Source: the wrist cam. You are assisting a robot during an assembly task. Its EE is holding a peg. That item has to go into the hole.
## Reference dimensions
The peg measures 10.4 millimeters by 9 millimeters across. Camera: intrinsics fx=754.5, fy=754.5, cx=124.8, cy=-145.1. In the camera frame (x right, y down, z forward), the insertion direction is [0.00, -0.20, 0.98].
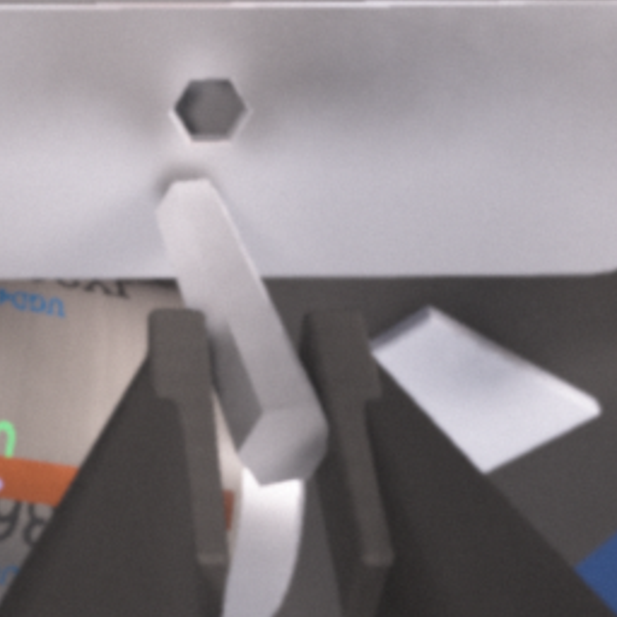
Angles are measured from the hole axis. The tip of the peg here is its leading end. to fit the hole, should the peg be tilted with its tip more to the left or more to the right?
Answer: right

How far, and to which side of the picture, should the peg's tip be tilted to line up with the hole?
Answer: 10° to the right

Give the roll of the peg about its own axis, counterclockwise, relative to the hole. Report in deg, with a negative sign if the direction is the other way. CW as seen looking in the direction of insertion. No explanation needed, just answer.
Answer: -1

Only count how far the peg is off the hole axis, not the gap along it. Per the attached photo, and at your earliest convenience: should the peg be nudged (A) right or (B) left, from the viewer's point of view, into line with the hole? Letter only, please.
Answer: A

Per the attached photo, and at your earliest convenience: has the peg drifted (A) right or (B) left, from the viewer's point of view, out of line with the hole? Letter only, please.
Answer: B

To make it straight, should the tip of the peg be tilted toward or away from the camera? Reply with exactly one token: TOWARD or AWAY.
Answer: AWAY

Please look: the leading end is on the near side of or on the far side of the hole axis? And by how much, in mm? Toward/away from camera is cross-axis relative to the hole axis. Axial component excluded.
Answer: far side, 13.4 mm

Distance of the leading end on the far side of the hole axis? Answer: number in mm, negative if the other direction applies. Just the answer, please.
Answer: +13.4
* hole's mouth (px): (210, 112)
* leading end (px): (189, 208)
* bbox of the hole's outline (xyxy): [173, 80, 247, 143]
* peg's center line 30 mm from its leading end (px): (264, 392)
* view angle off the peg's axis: 40°
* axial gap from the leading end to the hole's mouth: 2.0 mm
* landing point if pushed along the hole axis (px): (188, 199)
